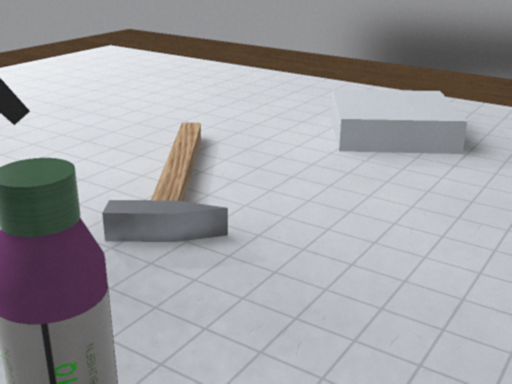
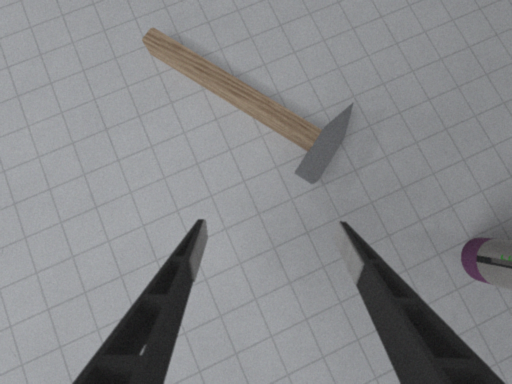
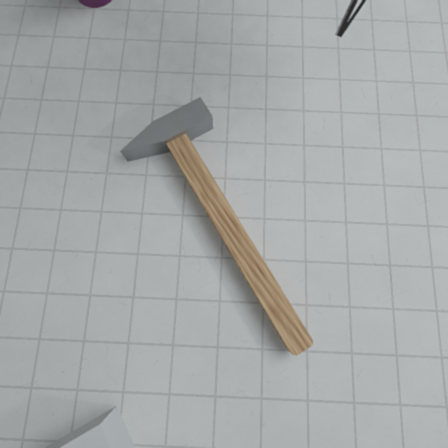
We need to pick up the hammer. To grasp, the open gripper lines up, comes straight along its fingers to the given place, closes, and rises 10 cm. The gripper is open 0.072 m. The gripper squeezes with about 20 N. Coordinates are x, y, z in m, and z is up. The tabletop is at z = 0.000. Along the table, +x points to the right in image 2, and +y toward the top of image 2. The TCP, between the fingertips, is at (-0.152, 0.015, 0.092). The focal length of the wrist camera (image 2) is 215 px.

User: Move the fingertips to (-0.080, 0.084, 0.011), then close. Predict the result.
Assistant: A finger hits the hammer on the way in.
